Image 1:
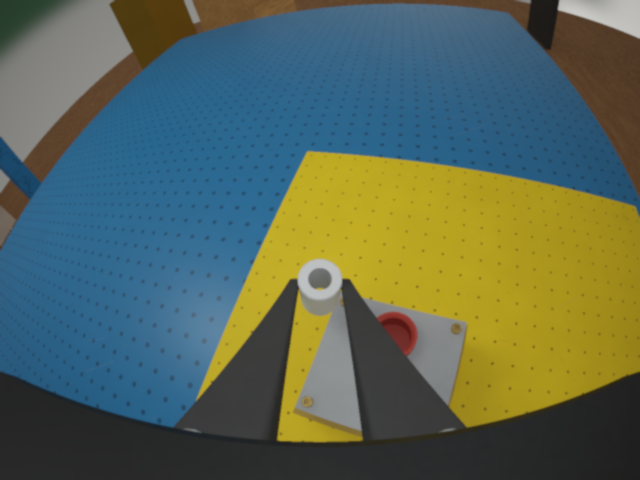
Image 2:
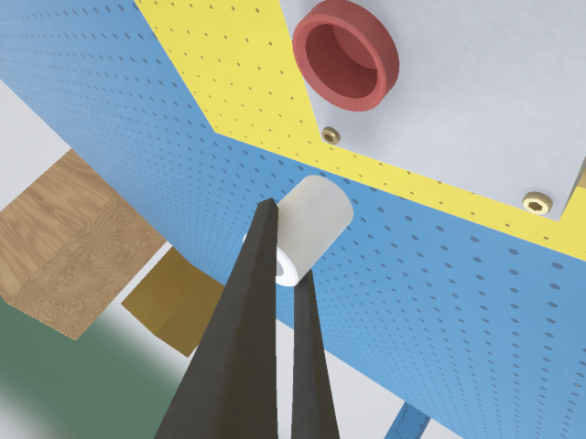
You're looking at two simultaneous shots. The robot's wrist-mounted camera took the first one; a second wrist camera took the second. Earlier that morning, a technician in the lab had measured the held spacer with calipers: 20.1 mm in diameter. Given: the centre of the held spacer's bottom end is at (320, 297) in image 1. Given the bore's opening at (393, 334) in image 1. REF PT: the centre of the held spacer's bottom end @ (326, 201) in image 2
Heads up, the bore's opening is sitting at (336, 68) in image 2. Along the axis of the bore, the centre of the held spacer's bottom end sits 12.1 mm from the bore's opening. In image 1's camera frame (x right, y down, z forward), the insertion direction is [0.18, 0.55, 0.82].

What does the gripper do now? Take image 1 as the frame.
Tilt the held spacer's tail end 9° left and 8° away from the camera, pivoting on its leading end. Move the held spacer 33.7 mm right and 25.6 mm towards the camera. Then push it straight in.
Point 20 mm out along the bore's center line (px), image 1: (394, 323)
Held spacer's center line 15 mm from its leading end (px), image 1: (320, 288)
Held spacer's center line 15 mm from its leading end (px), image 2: (297, 231)
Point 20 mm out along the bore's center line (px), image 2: (286, 123)
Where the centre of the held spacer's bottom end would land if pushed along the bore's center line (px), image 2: (347, 174)
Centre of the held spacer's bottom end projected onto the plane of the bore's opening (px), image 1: (323, 305)
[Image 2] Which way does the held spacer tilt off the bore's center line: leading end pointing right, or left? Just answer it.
Right
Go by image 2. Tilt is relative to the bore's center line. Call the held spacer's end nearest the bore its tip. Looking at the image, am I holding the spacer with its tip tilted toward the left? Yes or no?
No
